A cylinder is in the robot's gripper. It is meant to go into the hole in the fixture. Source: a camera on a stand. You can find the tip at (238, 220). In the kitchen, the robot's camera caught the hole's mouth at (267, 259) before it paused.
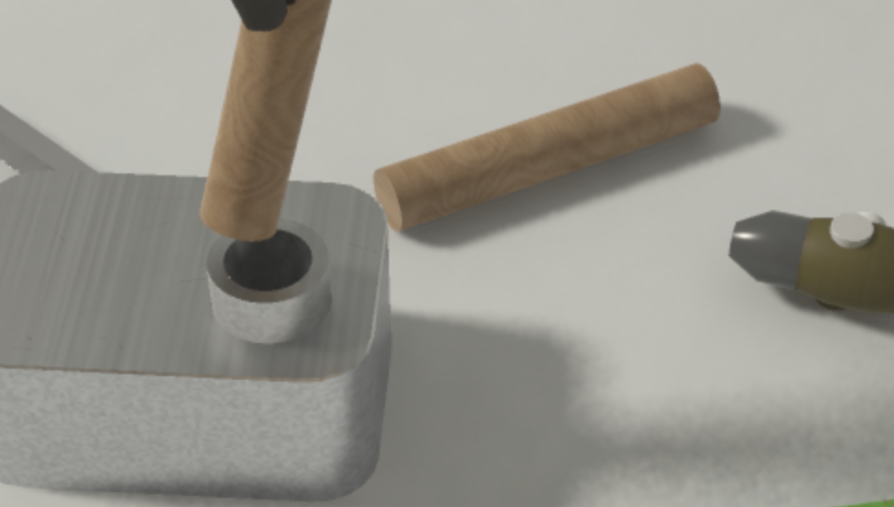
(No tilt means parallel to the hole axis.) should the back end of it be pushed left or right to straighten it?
left

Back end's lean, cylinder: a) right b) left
a

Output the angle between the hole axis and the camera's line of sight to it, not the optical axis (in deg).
46°

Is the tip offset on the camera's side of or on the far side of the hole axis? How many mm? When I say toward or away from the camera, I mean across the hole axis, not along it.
far side, 3.3 mm

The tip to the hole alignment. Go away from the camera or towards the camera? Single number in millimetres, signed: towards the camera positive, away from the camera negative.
3.3

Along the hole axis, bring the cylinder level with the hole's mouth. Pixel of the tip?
(241, 247)

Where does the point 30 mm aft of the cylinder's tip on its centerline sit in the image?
(278, 47)

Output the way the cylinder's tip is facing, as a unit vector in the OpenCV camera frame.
[-0.25, 0.81, 0.53]

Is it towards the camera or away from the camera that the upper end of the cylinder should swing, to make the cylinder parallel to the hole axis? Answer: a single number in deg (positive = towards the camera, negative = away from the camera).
13

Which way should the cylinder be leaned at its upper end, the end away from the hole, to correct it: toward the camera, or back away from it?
Toward the camera

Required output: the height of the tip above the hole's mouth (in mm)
5.9 mm

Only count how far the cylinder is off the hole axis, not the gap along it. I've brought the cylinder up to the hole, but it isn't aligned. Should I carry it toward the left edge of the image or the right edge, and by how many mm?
The right edge, 3.9 mm

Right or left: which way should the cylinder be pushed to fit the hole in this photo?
It should be pushed to the right.

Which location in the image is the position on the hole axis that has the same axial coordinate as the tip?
(265, 232)

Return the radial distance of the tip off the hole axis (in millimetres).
5.1 mm
